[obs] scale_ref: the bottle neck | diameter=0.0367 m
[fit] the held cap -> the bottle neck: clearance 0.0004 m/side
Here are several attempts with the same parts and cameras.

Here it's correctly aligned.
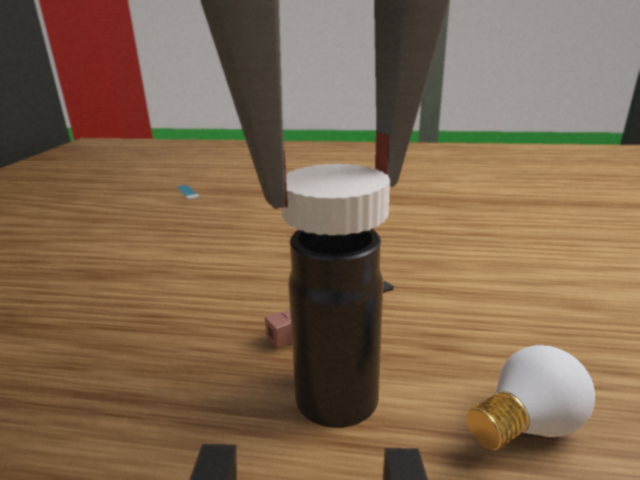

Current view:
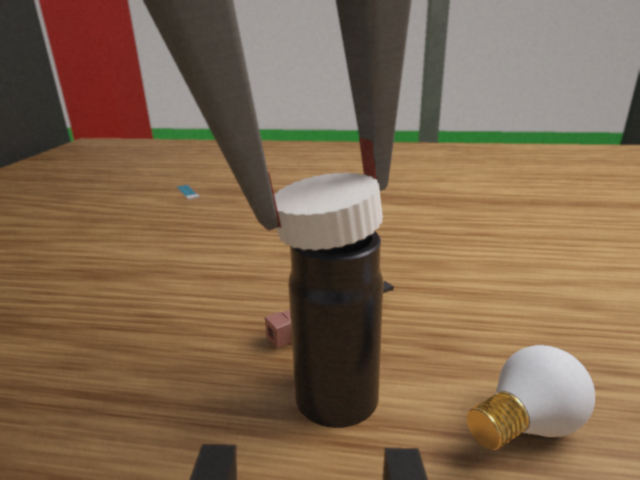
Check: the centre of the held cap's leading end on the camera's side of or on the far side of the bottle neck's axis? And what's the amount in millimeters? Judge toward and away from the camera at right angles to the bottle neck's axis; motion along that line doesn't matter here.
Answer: Camera's side, 1.3 mm
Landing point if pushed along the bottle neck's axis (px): (329, 238)
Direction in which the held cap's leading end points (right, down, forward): [0.17, 0.88, 0.44]

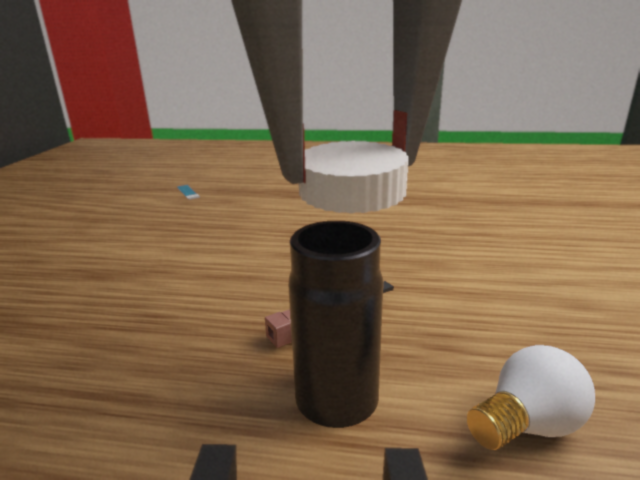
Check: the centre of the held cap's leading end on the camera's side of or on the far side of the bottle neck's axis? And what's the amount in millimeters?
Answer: Far side, 2.9 mm
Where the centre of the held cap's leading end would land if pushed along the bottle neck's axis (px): (351, 234)
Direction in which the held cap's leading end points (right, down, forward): [0.03, 0.88, 0.47]

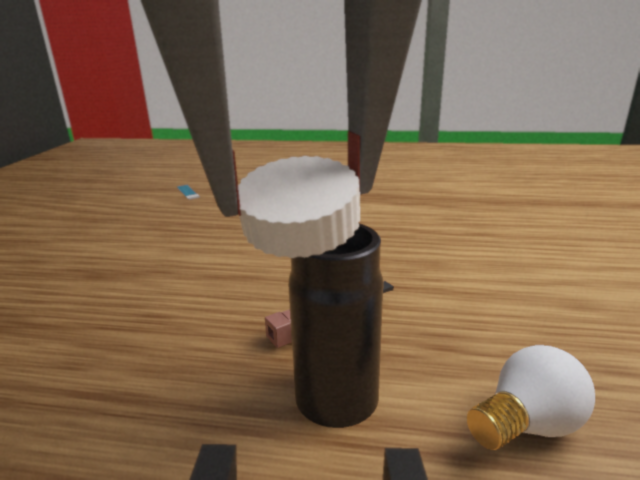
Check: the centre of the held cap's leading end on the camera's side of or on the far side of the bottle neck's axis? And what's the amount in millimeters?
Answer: Camera's side, 17.8 mm
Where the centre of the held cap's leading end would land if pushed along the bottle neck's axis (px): (302, 258)
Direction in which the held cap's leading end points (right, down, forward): [0.08, 0.78, 0.62]

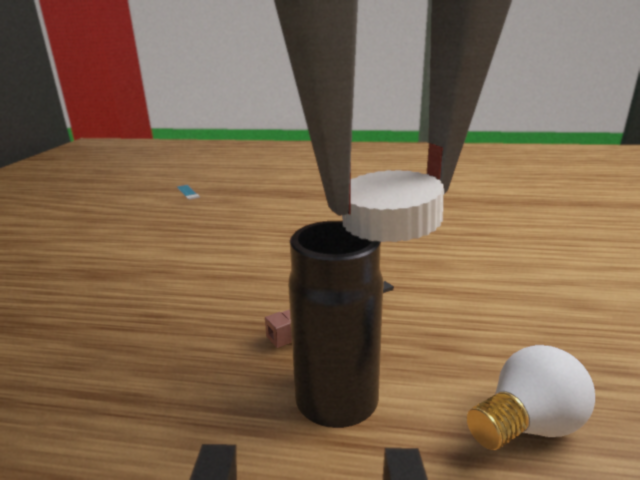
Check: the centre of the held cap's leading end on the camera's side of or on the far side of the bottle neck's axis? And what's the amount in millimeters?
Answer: Far side, 13.7 mm
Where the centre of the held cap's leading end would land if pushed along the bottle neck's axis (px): (391, 224)
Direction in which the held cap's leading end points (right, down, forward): [0.10, 0.88, 0.47]

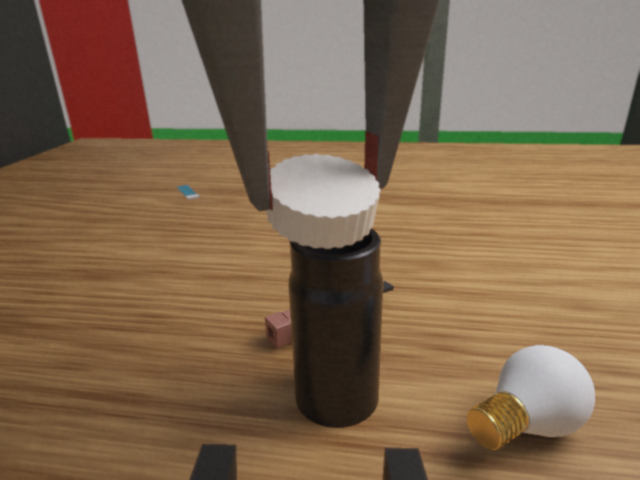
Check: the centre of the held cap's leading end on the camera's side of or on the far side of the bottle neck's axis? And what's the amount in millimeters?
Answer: Camera's side, 3.4 mm
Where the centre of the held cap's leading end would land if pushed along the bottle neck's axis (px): (320, 241)
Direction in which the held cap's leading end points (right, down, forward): [-0.09, 0.76, 0.64]

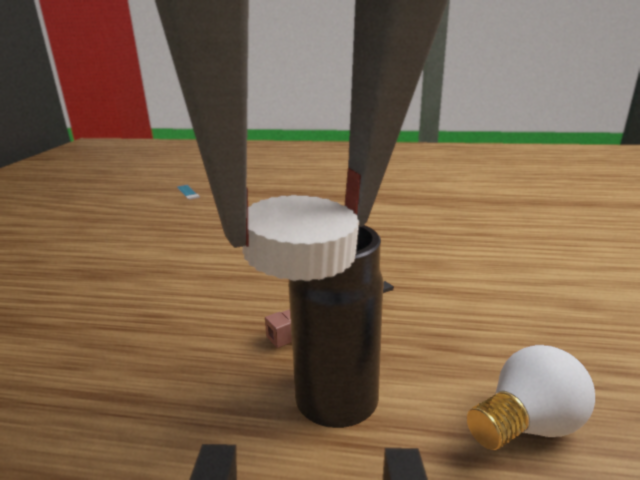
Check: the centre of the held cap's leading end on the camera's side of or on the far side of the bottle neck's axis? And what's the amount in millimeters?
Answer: Camera's side, 14.9 mm
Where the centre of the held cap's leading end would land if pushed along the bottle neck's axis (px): (299, 255)
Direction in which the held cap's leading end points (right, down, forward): [-0.06, 0.89, 0.45]

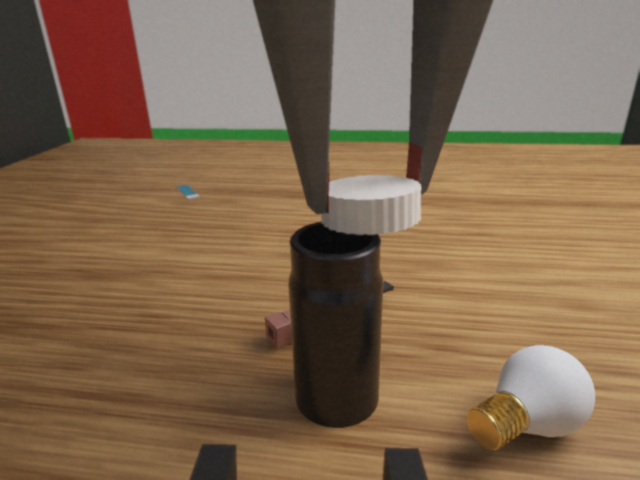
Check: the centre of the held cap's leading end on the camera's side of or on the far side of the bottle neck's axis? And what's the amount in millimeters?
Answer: Far side, 12.9 mm
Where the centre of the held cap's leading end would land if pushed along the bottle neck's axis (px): (370, 224)
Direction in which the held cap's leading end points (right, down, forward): [0.06, 0.94, 0.34]
